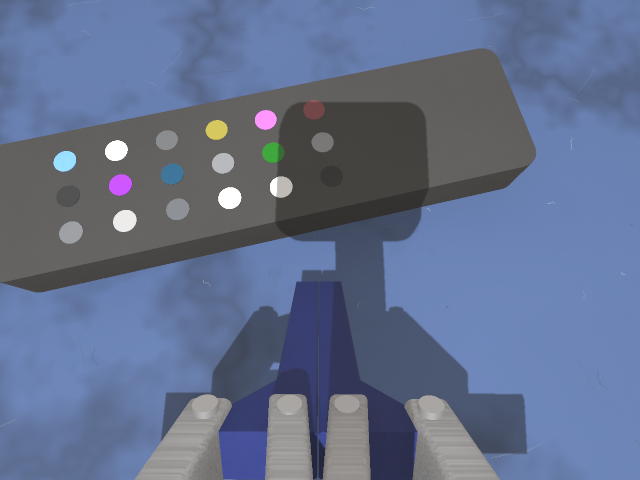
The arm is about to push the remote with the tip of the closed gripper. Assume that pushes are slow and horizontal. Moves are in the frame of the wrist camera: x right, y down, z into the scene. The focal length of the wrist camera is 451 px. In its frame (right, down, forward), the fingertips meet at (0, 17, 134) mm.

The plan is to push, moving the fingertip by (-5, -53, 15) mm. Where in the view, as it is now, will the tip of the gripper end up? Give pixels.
(304, 133)

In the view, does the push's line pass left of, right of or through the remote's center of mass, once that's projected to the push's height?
Right of it

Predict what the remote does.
It slides, and turns counterclockwise by about 20° (seen from above).
